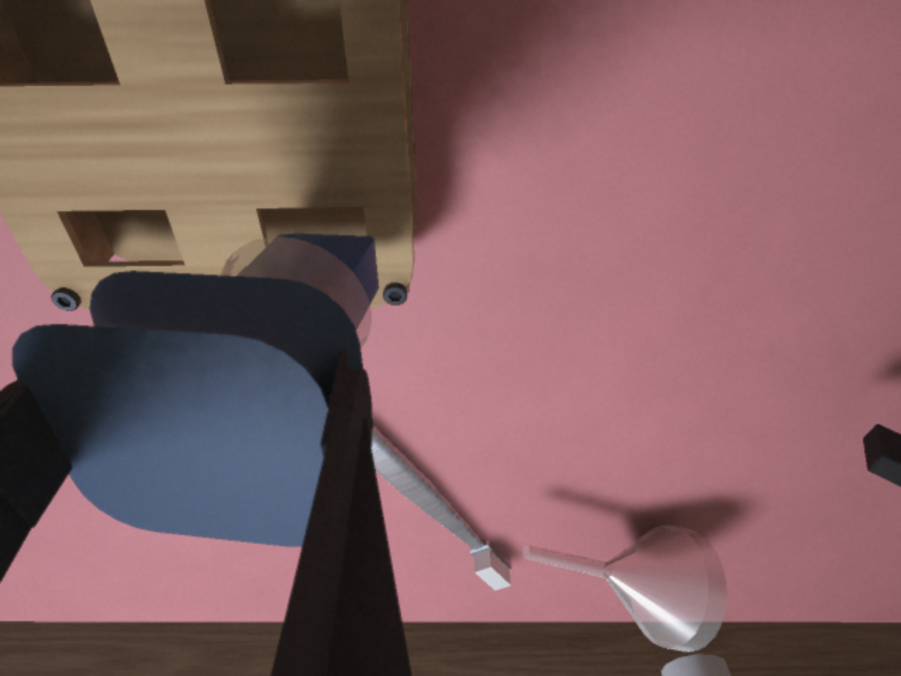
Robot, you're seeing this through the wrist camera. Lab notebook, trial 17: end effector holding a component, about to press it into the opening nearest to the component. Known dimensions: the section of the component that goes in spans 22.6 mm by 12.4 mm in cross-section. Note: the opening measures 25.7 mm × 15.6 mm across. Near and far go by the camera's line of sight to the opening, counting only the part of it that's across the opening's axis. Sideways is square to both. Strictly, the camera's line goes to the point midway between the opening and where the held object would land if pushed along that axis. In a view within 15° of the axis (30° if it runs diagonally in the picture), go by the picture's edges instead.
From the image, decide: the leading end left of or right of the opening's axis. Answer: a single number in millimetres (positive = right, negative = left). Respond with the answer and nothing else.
5.9
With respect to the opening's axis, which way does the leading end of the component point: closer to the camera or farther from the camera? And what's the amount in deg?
Farther, 2°
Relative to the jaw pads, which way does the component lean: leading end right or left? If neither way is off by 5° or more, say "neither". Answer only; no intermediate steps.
Right
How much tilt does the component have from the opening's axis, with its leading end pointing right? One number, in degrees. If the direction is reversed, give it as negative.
10
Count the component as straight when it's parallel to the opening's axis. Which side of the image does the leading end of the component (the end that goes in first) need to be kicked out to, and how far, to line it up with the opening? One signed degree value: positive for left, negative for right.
10°
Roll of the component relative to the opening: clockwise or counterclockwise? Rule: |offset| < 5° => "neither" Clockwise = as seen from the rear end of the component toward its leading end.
neither
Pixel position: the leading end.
[335, 254]
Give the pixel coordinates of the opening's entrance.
[314, 236]
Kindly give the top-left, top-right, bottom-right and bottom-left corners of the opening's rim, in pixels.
[255, 208], [363, 206], [369, 262], [269, 264]
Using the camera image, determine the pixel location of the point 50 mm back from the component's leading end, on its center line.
[239, 380]
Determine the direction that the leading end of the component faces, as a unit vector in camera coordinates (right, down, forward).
[0.13, -0.53, 0.84]
